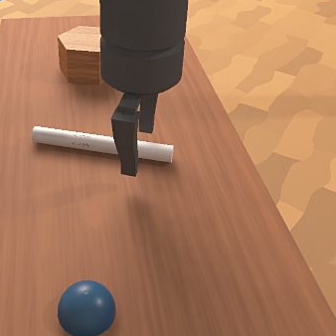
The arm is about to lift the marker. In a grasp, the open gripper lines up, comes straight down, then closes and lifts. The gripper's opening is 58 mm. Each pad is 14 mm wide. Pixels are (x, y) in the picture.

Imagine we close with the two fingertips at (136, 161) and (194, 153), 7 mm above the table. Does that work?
No
